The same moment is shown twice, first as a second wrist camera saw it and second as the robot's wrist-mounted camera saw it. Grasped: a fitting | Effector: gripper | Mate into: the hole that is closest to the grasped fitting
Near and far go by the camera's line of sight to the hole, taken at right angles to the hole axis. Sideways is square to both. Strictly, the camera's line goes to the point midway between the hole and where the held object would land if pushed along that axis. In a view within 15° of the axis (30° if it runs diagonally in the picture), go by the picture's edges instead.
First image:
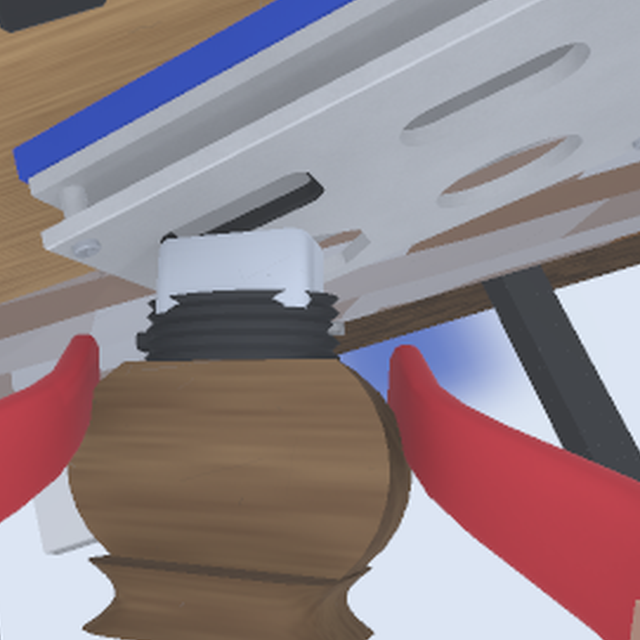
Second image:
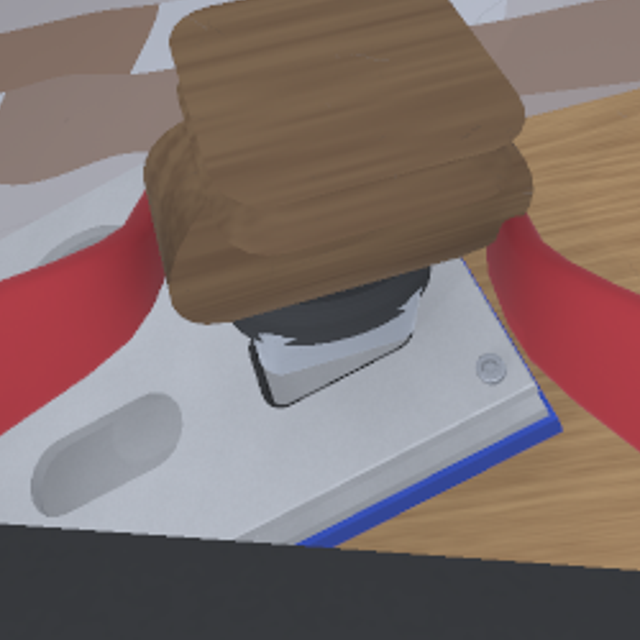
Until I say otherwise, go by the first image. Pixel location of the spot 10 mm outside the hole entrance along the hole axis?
(258, 261)
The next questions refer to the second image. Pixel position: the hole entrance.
(328, 336)
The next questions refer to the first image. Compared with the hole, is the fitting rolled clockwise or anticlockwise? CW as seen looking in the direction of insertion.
Clockwise
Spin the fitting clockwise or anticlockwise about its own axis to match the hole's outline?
Anticlockwise
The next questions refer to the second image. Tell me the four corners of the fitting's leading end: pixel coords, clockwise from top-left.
(247, 309), (385, 270), (415, 335), (269, 379)
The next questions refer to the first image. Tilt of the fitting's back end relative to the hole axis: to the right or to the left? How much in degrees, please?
20.0 degrees left
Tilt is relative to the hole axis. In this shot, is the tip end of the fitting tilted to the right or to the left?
It's tilted to the right.
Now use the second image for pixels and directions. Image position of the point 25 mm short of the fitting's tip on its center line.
(332, 248)
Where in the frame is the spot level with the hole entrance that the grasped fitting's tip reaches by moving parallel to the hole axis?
(339, 333)
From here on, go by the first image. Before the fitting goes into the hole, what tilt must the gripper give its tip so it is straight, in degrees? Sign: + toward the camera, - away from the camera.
-2.3°
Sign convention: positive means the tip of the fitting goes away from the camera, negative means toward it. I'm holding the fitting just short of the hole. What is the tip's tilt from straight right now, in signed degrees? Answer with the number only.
-2.3
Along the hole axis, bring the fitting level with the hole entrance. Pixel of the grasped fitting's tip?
(232, 220)
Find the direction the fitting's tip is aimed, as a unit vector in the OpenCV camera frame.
[0.05, -0.94, 0.33]
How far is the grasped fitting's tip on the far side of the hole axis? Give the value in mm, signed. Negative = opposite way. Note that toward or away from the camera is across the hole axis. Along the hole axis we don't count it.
0.2
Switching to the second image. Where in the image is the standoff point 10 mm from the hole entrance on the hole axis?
(311, 315)
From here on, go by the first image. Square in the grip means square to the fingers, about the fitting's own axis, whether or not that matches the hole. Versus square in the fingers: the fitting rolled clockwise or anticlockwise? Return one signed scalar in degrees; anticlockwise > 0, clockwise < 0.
20.2
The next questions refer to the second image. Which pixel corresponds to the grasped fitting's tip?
(330, 322)
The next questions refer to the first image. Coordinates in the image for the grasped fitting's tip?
(240, 244)
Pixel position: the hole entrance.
(242, 216)
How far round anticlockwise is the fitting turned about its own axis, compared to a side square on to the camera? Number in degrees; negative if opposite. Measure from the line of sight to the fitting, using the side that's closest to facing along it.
20.5
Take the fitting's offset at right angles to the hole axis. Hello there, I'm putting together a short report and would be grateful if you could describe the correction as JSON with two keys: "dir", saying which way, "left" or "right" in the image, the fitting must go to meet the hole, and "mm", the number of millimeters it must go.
{"dir": "right", "mm": 2.2}
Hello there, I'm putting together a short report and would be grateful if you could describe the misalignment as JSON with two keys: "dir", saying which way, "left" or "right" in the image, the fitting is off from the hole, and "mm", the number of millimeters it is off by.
{"dir": "left", "mm": 2.2}
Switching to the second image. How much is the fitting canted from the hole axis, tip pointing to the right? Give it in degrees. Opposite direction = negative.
-18.5
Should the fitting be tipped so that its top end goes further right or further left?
left
